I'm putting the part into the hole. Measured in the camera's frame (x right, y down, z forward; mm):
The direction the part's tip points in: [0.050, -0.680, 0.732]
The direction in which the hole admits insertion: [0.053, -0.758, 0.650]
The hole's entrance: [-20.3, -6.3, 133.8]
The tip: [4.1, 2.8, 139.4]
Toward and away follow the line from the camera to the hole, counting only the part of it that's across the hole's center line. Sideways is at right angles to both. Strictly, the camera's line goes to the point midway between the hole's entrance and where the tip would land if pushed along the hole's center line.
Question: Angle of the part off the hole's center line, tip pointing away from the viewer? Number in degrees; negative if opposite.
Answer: 6

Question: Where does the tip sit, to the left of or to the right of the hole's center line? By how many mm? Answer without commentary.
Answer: Right, 25.6 mm

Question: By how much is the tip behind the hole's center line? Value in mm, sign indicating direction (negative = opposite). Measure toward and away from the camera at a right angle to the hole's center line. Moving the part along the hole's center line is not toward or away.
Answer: 7.0

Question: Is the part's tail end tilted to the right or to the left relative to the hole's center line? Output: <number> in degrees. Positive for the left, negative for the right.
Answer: 1
